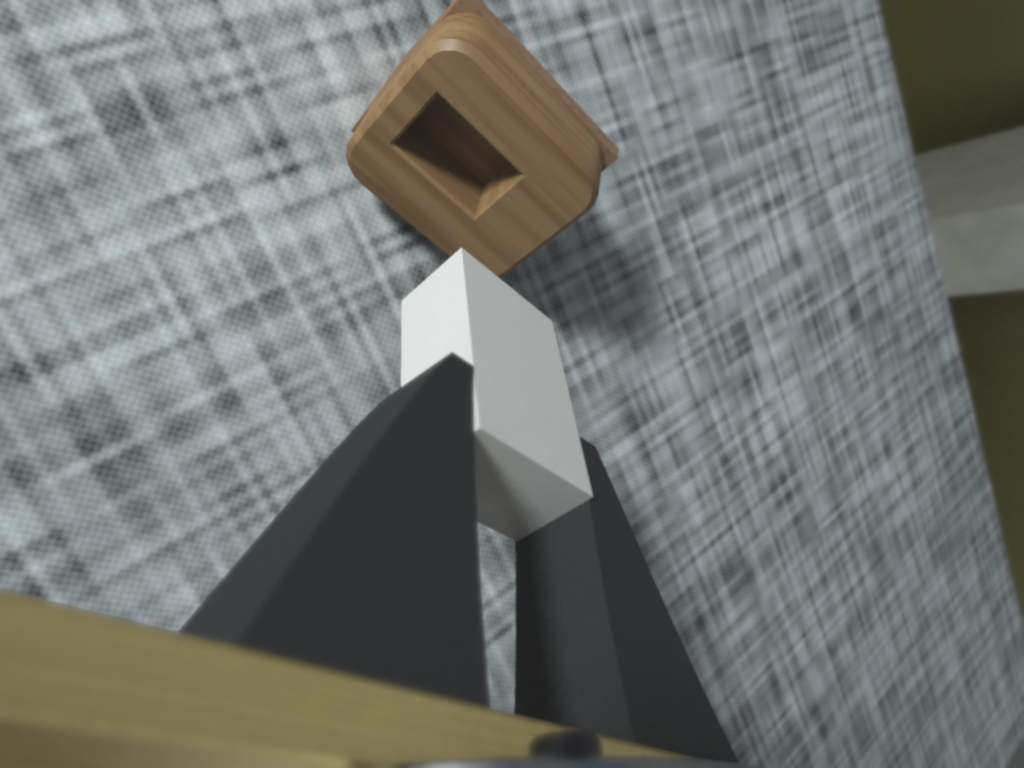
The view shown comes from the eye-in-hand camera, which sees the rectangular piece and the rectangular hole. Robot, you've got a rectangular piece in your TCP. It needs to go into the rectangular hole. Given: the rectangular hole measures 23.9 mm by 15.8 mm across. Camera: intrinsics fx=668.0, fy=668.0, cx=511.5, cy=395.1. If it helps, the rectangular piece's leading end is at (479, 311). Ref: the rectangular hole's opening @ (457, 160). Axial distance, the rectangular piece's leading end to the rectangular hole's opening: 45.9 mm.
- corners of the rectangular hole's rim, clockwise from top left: (437, 95), (520, 175), (474, 216), (392, 144)
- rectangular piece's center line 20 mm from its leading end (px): (488, 393)
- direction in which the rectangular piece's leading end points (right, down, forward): [-0.11, -0.72, 0.69]
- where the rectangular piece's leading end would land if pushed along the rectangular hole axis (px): (517, 173)
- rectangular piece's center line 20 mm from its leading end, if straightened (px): (455, 396)
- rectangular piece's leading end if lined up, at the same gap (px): (403, 295)

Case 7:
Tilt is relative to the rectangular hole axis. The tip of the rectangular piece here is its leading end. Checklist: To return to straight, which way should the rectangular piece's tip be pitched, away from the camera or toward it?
The tip should be pitched 7° toward the camera.

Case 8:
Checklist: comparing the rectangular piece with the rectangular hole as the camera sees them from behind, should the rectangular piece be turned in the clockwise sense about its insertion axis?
No

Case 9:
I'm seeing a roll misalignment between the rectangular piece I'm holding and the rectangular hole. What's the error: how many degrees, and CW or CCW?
4° CW

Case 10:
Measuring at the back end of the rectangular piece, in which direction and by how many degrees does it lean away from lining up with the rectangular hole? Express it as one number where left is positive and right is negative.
-13°

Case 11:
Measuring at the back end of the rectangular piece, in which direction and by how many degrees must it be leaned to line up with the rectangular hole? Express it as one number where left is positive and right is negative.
+13°
